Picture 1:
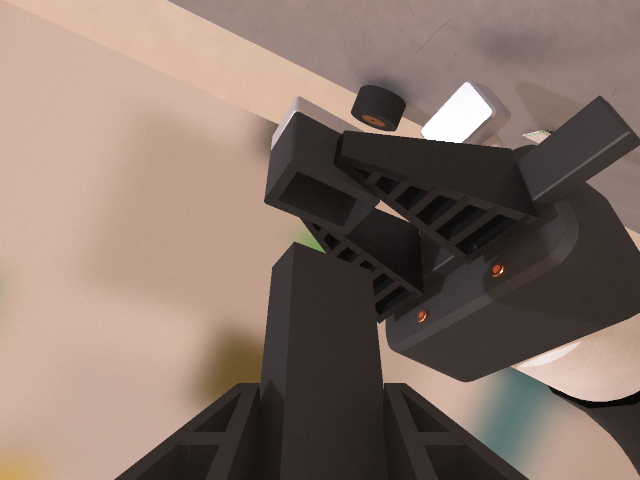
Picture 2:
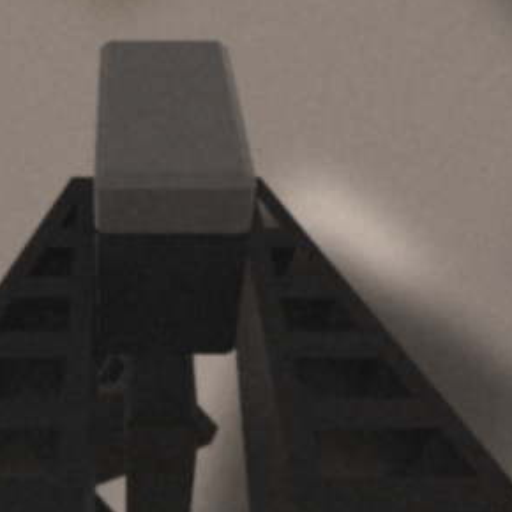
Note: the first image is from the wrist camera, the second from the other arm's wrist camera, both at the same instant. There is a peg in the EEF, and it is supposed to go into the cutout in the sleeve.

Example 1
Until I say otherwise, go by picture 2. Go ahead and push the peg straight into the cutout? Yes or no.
Yes. It's lined up and straight, so slide it straight in.
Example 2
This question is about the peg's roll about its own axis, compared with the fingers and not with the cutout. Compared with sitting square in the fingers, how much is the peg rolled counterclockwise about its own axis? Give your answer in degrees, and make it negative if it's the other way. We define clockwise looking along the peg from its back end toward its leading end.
-31.2
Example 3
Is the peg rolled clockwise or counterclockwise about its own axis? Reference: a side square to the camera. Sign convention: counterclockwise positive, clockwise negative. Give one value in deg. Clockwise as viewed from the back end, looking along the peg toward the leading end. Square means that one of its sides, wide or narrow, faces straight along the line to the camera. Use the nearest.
-4.8
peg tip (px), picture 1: [322, 265]
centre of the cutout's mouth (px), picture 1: [322, 201]
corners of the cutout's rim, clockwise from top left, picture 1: [297, 171], [366, 202], [343, 227], [277, 199]
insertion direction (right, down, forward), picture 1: [0.00, -0.77, 0.64]
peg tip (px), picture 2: [160, 355]
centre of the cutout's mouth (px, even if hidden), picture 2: [162, 265]
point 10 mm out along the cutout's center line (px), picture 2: [160, 304]
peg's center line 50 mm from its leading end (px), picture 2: [154, 492]
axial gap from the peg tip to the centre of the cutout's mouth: 24.7 mm
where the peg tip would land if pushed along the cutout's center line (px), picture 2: [164, 265]
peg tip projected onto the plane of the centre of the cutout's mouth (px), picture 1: [321, 201]
